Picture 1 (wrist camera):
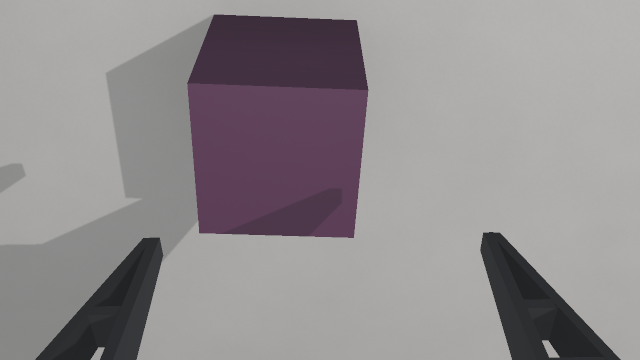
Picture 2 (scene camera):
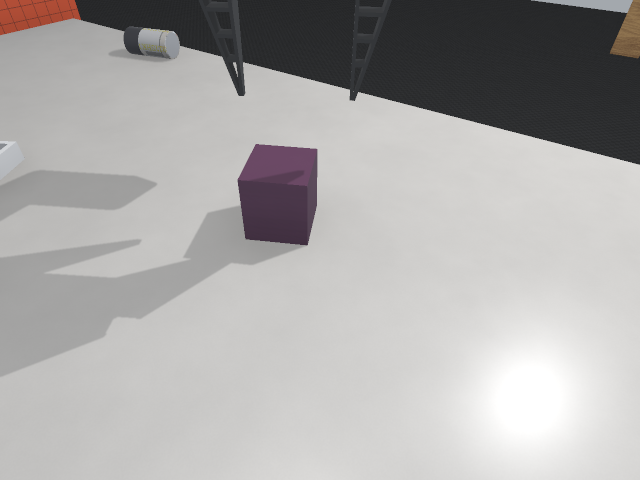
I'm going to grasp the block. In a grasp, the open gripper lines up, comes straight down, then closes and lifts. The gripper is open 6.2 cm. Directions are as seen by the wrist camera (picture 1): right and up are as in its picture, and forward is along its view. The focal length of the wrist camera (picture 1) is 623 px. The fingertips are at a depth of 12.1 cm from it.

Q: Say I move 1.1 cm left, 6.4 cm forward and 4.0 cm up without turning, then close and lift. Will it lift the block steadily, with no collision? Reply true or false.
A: true
